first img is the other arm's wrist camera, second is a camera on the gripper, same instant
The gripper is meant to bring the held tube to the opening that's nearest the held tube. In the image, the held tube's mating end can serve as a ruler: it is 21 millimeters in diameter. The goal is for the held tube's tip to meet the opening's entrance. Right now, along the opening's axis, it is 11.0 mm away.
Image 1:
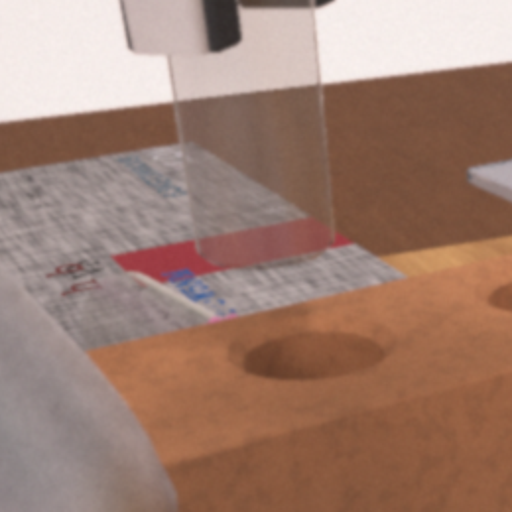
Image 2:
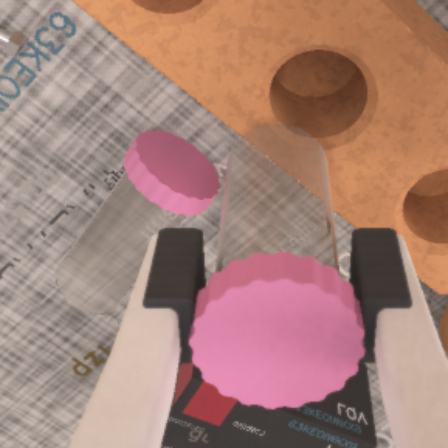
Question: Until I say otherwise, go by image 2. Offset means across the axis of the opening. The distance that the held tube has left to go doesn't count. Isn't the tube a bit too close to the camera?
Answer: No

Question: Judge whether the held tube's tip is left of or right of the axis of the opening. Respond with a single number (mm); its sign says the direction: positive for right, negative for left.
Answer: -10

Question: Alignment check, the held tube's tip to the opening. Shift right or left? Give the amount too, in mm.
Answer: Right, 10 mm

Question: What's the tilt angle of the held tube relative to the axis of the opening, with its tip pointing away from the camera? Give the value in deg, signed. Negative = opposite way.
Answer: 0.0
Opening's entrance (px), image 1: (312, 345)
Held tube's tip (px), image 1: (266, 249)
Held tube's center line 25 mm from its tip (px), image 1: (245, 70)
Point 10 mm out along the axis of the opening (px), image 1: (305, 279)
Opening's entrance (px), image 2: (318, 99)
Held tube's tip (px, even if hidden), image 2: (277, 165)
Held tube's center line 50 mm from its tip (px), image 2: (277, 339)
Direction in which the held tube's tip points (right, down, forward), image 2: [0.00, -0.47, 0.88]
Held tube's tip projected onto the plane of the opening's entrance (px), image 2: (277, 139)
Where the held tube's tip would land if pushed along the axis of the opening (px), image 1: (275, 318)

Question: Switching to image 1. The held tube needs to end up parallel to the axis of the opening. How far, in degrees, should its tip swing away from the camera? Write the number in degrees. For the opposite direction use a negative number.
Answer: 0.0
